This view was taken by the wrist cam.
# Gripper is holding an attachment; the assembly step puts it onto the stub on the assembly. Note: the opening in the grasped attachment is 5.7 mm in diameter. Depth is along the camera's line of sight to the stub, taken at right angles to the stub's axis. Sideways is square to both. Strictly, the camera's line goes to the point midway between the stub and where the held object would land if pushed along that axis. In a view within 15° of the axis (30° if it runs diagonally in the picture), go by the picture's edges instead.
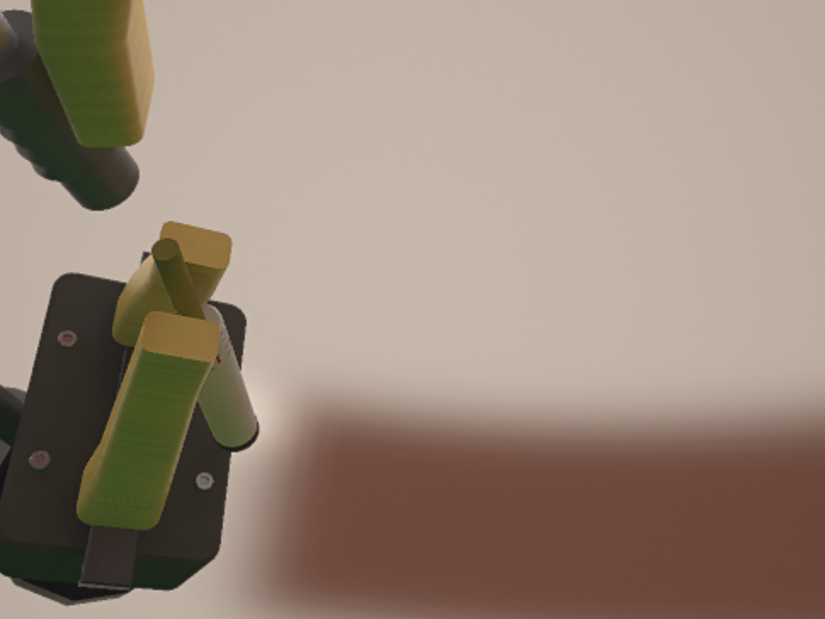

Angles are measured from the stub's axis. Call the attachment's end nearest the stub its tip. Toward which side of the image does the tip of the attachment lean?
Right

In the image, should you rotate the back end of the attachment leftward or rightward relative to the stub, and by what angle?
Rightward, 11.1°

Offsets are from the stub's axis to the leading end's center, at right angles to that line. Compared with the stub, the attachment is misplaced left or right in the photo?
Left

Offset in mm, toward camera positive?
8.8 mm

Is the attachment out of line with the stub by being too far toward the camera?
Yes

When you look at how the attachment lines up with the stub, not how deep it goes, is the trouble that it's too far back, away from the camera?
No
